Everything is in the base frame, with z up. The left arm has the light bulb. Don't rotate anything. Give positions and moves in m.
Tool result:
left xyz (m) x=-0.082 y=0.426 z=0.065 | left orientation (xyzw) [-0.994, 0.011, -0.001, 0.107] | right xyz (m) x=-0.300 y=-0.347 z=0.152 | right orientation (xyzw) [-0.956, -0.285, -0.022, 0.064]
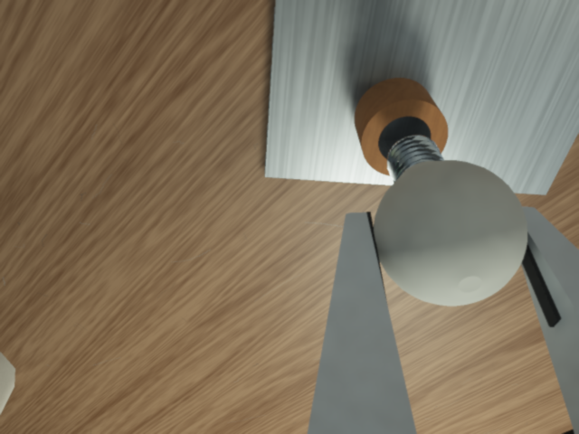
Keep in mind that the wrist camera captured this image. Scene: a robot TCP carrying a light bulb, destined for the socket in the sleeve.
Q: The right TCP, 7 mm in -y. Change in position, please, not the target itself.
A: x=0.000 y=-0.007 z=0.000

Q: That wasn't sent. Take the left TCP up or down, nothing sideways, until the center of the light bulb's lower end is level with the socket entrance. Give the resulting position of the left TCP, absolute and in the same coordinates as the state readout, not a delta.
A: x=-0.082 y=0.426 z=0.054
